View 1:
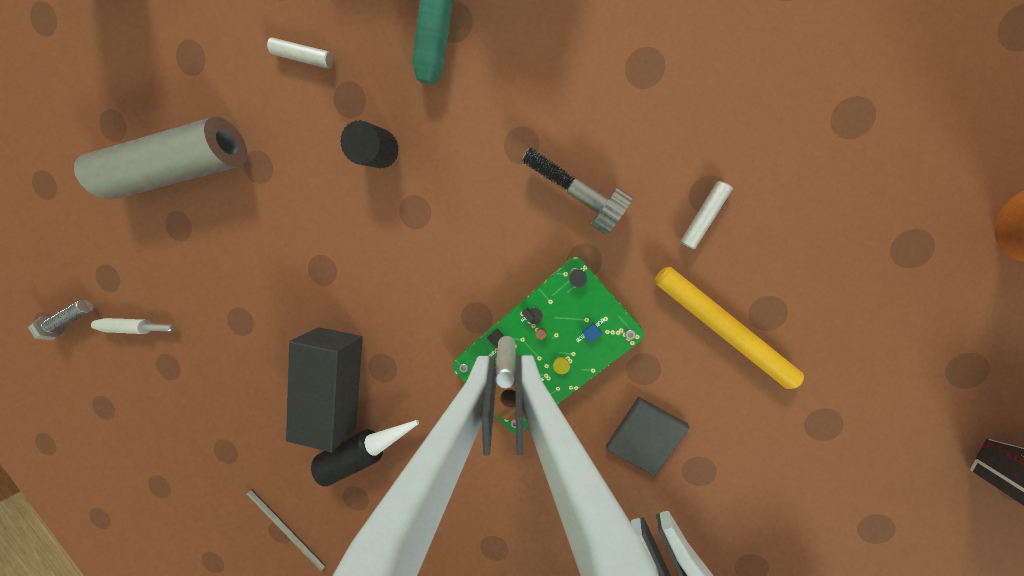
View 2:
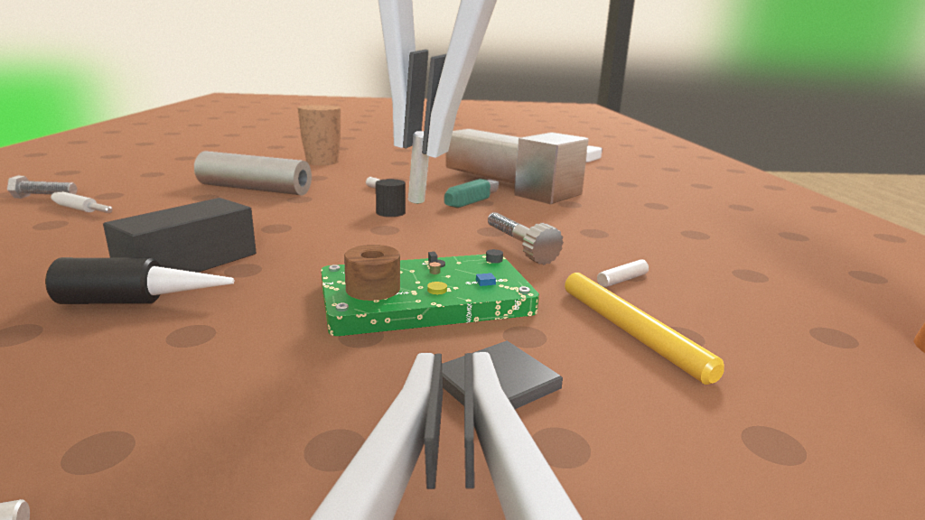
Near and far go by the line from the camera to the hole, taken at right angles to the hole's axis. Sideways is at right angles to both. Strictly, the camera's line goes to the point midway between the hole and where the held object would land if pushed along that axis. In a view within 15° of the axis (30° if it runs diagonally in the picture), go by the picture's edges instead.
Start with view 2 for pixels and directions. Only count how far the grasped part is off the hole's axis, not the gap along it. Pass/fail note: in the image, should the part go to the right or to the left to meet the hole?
To the left

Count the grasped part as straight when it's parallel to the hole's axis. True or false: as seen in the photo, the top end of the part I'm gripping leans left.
False

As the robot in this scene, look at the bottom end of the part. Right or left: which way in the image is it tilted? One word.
left

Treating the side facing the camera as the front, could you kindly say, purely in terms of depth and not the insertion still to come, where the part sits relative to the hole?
Behind it

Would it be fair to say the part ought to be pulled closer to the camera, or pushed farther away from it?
pulled

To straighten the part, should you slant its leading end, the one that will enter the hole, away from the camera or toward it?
toward

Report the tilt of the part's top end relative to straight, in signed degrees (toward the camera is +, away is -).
+9°
